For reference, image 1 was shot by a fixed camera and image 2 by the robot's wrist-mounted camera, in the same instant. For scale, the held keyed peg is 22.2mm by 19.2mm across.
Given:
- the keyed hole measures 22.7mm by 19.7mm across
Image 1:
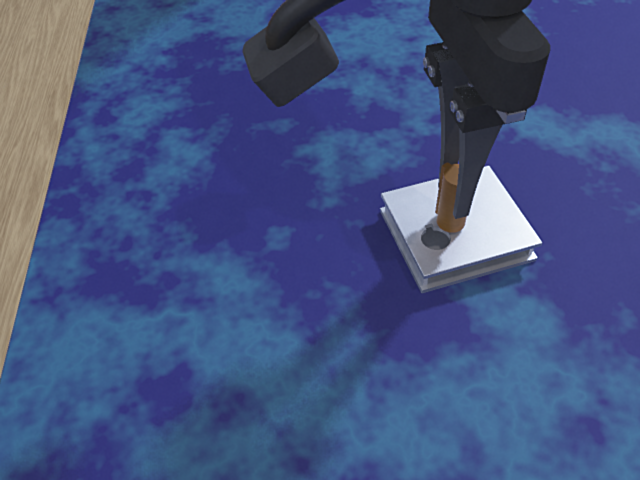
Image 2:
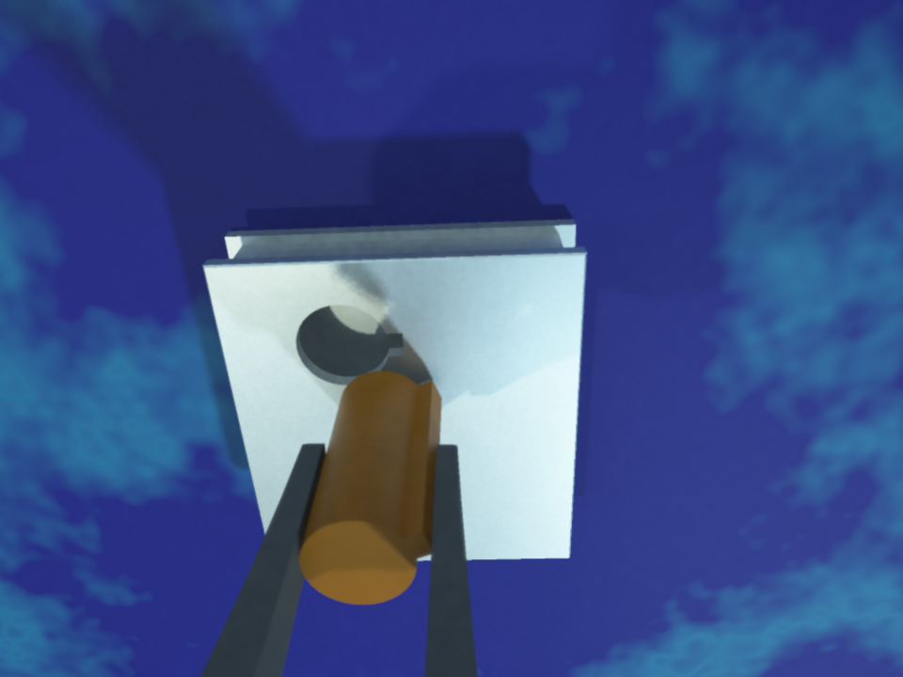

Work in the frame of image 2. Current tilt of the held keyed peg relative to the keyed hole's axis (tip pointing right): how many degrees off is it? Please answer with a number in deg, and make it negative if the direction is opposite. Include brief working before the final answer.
Tip at (384, 408)
30 mm back along its center line: (368, 503)
If it were straight, that would be at (368, 503)
The difference has a component of 0.0 px left
At about 5.54 px/mm, that's 0.0 / 5.54 = 0.0 mm
Its rear end leans asin(0.0 / 30) = 0° that way
Answer: 0

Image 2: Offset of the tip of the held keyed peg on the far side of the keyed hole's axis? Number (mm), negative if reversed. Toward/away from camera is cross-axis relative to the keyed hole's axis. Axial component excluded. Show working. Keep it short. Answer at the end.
Image 2: tip at (384, 408), keyed hole at (342, 346)
Image 1: tip at (450, 221), keyed hole at (435, 238)
Let g be the gap along the axis, d the offset away from image 2's camera, and s the offset to the right in image 2
s ≈ 11.5 mm
In image 2 it looks 10.4 mm out along the axis: 0.52 g + 0.85 d - 0.06 s = 10.4
In image 1 it looks 8.2 mm across the axis (right is positive): 0.97 d - 0.24 s = 8.2
Solving: g = 2.9 mm, d = 11.3 mm
Answer: 11.3

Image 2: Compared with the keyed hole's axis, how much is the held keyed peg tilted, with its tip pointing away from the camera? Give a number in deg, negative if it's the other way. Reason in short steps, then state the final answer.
If it were straight, the held keyed peg would be seen about 36° from end-on
It's seen about 36° from end-on
Its rear end leans 36 - 36 = 0°
Answer: 0

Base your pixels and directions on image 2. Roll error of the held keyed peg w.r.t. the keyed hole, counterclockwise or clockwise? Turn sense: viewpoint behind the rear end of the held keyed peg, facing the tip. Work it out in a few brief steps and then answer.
Across its tip, its midline runs from (338, 424) to (430, 391)
Matched to the keyed hole, that would run from (333, 409) to (435, 406)
So it's rolled about 21° counterclockwise
Answer: Counterclockwise

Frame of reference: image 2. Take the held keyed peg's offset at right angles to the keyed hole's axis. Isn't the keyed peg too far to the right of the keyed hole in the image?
Yes

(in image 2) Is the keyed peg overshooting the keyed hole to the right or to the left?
right
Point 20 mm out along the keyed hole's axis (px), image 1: (438, 218)
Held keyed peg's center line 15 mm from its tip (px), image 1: (453, 206)
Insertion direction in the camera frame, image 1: [0.04, 0.64, 0.77]
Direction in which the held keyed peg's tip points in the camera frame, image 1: [0.04, 0.64, 0.77]
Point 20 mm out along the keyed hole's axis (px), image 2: (326, 399)
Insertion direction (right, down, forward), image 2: [0.02, -0.49, 0.87]
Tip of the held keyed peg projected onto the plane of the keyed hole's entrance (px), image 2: (385, 400)
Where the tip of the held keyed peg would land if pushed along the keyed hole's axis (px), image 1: (450, 224)
